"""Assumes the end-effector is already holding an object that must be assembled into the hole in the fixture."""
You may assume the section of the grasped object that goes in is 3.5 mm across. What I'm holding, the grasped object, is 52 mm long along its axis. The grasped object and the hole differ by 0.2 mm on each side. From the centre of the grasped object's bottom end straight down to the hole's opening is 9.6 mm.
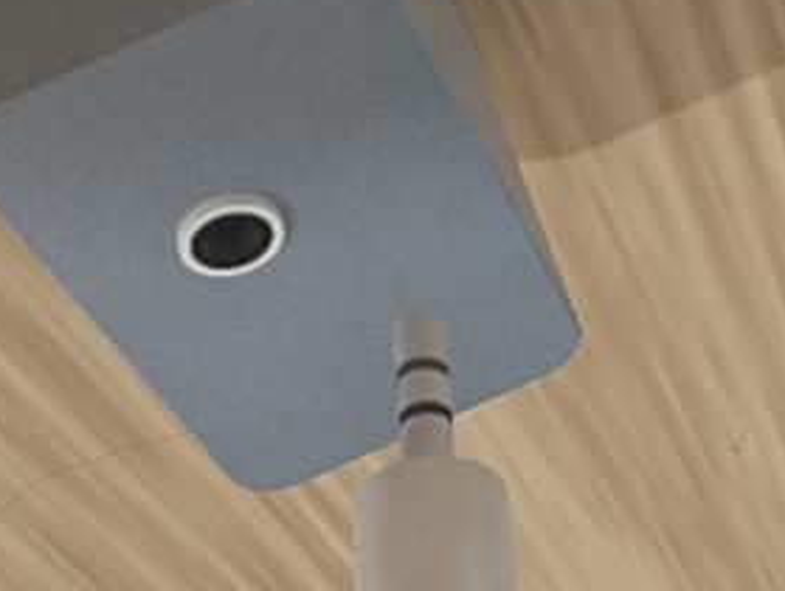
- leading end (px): [419, 322]
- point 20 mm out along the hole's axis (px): [283, 477]
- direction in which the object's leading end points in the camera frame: [-0.08, -0.64, 0.76]
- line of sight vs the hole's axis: 50 degrees
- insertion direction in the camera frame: [-0.26, -0.62, 0.74]
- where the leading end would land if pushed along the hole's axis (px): [388, 219]
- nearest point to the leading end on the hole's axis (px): [255, 347]

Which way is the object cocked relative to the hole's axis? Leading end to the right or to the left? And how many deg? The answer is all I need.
11 degrees right

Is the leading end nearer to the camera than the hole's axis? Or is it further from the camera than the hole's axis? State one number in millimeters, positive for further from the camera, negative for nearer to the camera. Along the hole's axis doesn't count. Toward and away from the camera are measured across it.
2.4
